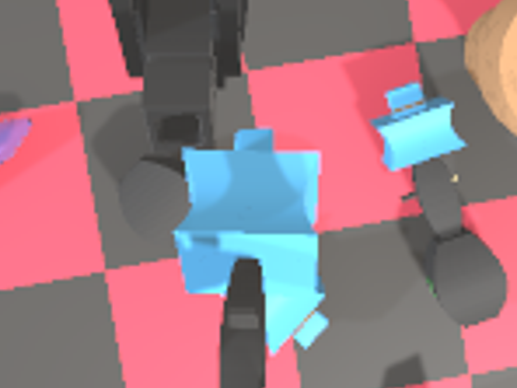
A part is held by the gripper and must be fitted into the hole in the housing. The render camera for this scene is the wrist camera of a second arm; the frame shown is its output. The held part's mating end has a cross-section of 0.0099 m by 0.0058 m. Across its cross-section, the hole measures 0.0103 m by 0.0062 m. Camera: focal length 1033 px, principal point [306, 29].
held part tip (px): [255, 142]
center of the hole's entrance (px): [179, 131]
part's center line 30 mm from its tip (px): [244, 339]
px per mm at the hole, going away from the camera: 3.1
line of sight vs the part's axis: 61°
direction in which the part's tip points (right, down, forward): [0.02, -0.81, 0.58]
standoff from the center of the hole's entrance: 4.6 mm
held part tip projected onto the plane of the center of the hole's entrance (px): [255, 116]

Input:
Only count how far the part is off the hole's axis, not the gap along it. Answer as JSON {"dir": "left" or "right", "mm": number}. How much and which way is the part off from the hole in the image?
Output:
{"dir": "right", "mm": 11.7}

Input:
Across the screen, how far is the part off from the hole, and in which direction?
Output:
11.7 mm to the right

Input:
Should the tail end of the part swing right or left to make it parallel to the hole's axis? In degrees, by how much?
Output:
right, 3°

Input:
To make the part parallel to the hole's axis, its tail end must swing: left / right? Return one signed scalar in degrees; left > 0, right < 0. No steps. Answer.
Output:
-3

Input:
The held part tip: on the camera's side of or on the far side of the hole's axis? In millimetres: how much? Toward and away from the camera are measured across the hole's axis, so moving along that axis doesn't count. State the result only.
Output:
camera's side, 5.3 mm

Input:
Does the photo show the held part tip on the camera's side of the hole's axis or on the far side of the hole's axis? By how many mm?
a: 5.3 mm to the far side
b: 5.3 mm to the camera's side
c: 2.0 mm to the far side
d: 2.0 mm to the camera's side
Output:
b

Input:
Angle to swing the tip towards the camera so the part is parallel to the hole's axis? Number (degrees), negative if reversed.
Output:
1
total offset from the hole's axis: 12.9 mm
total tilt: 3°
